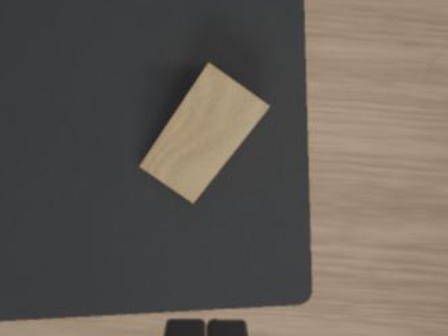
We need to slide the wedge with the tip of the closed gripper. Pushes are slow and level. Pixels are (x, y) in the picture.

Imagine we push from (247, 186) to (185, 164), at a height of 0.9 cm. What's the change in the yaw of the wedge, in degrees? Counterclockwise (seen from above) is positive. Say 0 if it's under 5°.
-38

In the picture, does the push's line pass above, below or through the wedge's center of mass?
Below it

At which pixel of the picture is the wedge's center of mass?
(210, 123)
